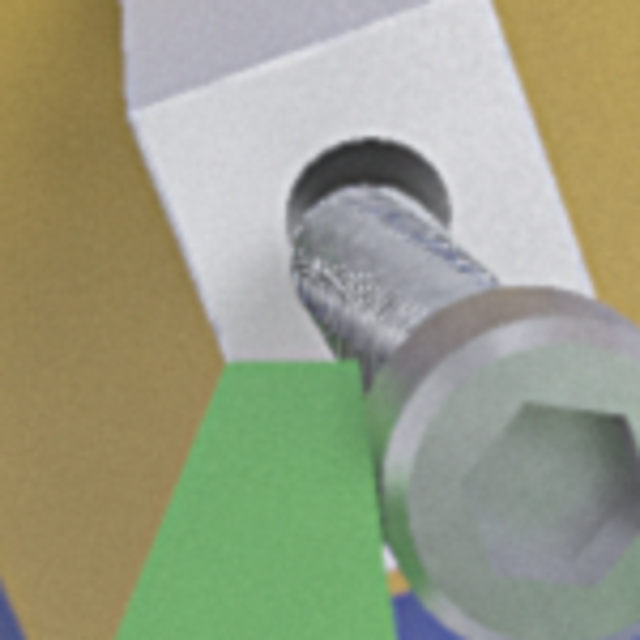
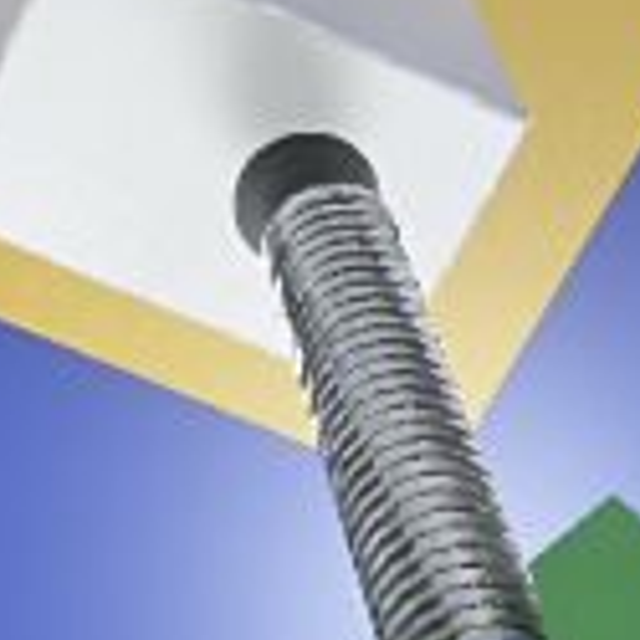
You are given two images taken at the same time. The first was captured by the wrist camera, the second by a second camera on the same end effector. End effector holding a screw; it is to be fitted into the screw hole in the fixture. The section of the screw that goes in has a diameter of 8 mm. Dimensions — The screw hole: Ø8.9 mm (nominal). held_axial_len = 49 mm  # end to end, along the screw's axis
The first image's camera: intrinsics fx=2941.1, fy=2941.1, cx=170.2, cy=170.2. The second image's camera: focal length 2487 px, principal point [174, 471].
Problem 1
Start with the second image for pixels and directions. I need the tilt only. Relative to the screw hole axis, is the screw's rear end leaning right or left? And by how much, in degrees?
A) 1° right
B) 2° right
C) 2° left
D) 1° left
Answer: B
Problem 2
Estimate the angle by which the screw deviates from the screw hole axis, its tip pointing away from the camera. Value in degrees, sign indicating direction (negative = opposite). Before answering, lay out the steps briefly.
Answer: Tip at [328, 237]
30 mm back along its center line: [441, 575]
If it were straight, that would be at [393, 493]
The difference has a component of 96.0 px farther from the camera
At about 18.05 px/mm, that's 96.0 / 18.05 = 5.3 mm
Its rear end leans asin(5.3 / 30) = 10° that way, so its tip points closer to the camera
=> -10
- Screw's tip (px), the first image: [364, 259]
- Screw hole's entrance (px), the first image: [368, 216]
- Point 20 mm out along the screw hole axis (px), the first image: [407, 355]
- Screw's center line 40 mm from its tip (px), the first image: [513, 437]
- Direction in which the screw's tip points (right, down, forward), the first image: [-0.08, -0.14, 0.99]
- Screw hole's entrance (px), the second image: [306, 202]
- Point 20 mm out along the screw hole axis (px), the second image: [342, 348]
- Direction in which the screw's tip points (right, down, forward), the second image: [-0.13, -0.61, 0.78]
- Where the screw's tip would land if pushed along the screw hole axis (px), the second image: [316, 193]
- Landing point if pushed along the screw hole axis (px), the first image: [353, 216]
